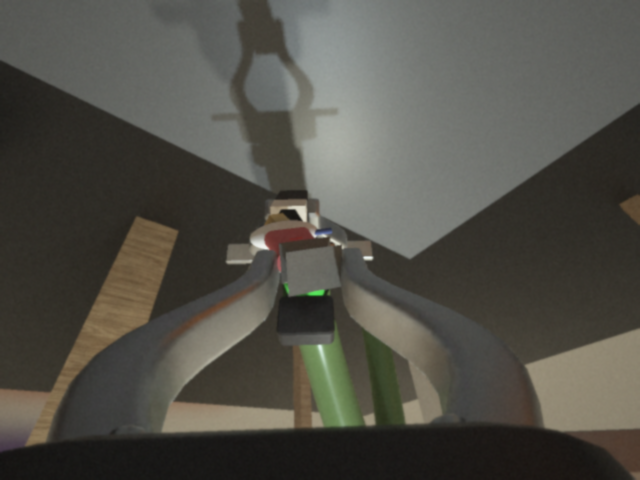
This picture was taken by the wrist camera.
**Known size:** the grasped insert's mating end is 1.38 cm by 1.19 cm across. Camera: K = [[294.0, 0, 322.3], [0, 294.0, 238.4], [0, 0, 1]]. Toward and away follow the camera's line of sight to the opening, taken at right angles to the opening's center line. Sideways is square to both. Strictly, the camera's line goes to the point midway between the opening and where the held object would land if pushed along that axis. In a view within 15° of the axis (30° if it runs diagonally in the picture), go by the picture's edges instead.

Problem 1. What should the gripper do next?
Tilt the grasped insert's back end 16° left and 9° away from the camera, pivoting on its leading end. Shift the grasped insert 5.6 mm right and 2.5 mm towards the camera. Then slide it straight in.
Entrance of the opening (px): (288, 221)
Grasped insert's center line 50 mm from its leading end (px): (302, 255)
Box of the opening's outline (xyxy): [274, 208, 302, 233]
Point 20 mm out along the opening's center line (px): (285, 233)
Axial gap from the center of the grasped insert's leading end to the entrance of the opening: 5.0 mm
